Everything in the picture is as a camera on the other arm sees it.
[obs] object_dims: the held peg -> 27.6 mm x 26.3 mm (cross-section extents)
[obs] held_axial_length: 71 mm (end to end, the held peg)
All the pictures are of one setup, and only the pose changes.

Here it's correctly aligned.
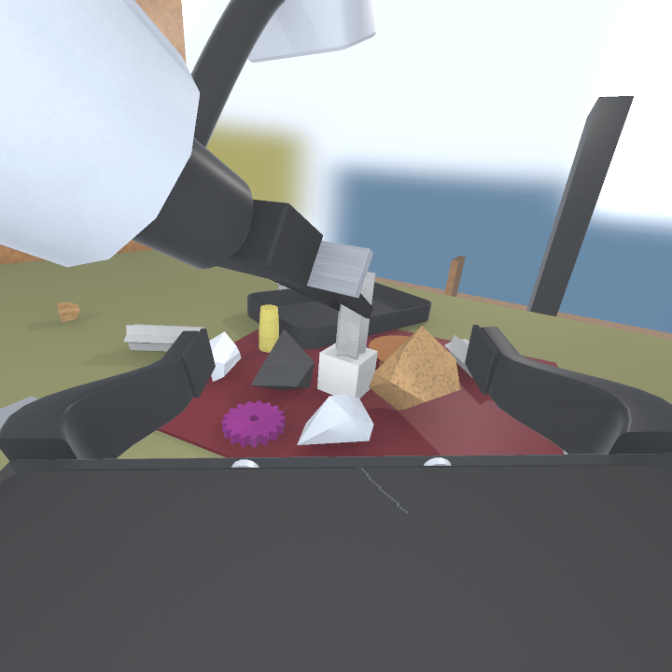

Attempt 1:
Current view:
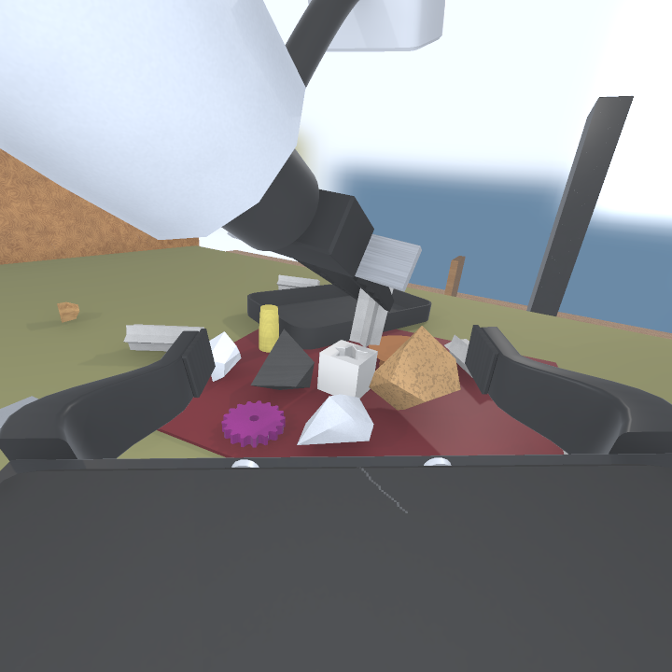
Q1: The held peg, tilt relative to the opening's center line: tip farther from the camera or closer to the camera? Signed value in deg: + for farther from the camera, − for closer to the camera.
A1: +1

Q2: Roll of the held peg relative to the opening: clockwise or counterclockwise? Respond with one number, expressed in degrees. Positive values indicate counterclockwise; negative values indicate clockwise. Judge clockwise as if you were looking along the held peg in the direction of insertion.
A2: -24

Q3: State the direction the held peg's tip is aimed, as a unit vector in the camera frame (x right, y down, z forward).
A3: [-0.17, 0.90, 0.41]

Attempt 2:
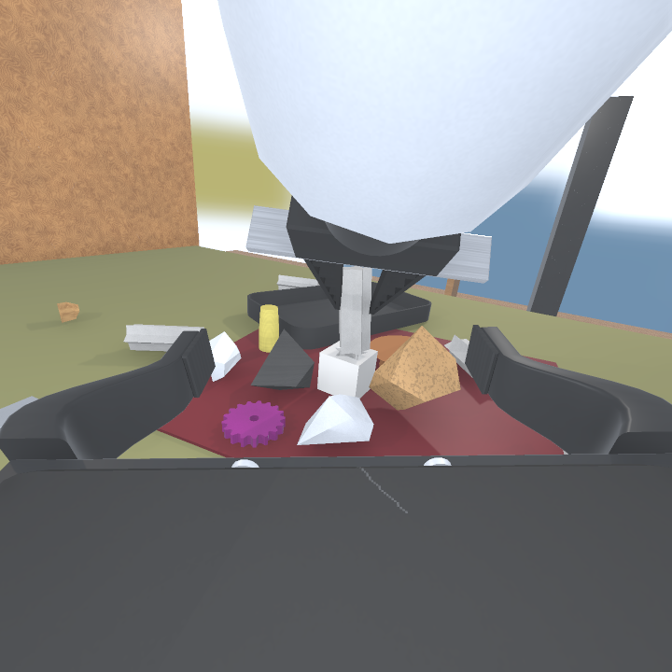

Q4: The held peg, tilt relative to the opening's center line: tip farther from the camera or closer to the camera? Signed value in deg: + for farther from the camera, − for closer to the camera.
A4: -3

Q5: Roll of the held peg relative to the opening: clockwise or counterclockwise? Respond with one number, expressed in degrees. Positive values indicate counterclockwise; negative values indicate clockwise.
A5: -1

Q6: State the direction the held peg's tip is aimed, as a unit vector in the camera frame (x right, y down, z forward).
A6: [0.01, 0.95, 0.33]

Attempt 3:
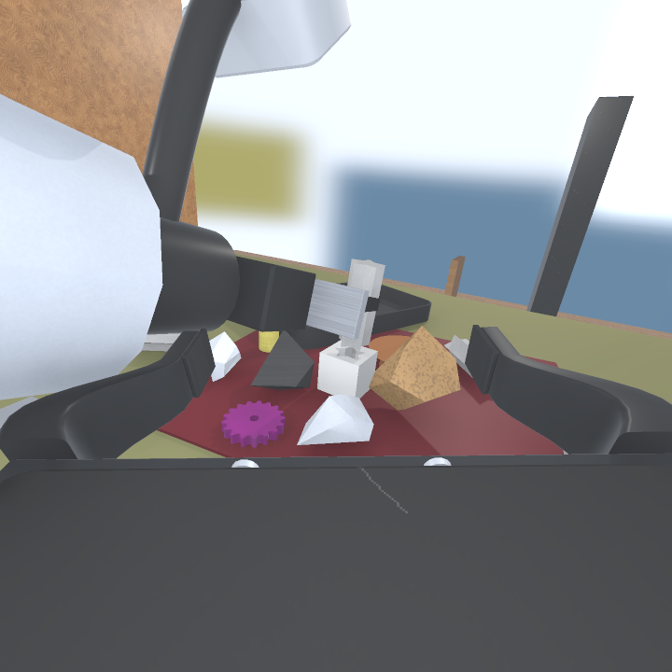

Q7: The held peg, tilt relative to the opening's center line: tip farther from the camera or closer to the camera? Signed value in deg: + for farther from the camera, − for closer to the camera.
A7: +1

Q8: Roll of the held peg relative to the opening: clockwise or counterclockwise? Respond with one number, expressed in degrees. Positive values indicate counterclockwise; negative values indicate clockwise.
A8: 0

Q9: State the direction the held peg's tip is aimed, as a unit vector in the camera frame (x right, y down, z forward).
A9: [-0.14, 0.90, 0.41]

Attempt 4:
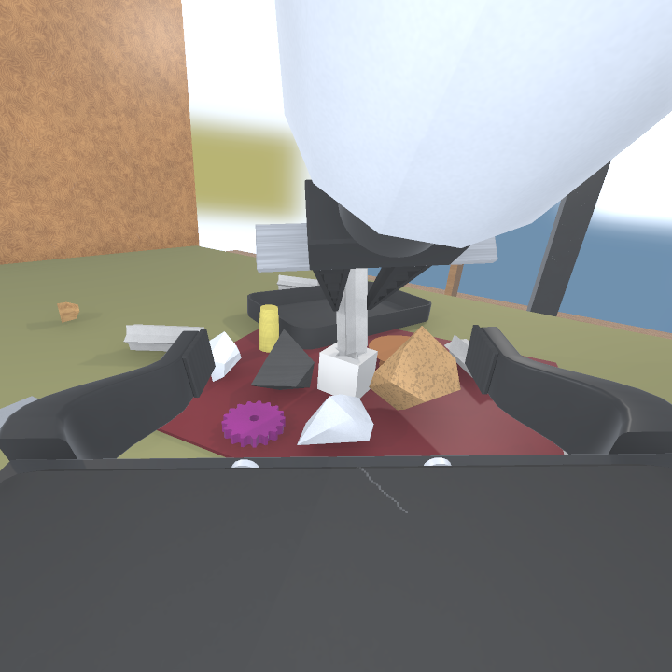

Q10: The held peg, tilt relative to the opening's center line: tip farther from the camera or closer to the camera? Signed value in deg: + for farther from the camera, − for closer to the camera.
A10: -3

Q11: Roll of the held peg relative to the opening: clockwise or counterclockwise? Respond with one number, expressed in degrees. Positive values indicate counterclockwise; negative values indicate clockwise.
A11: +23

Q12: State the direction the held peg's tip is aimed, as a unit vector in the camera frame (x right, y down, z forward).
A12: [0.03, 0.95, 0.32]

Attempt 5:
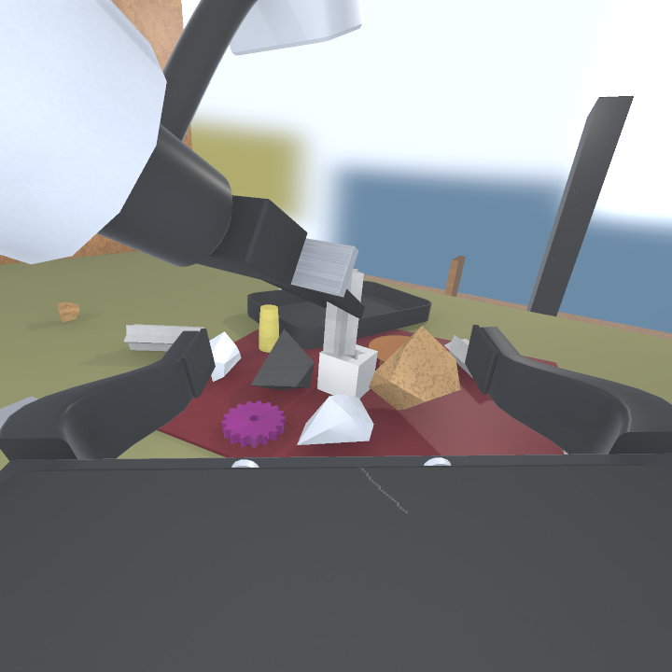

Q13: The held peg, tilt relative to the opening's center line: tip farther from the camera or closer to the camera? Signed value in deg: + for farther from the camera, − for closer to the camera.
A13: 0

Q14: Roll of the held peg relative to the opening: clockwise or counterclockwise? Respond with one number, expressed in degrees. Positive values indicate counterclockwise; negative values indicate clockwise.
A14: -28

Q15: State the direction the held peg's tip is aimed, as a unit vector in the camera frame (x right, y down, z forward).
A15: [-0.08, 0.92, 0.38]
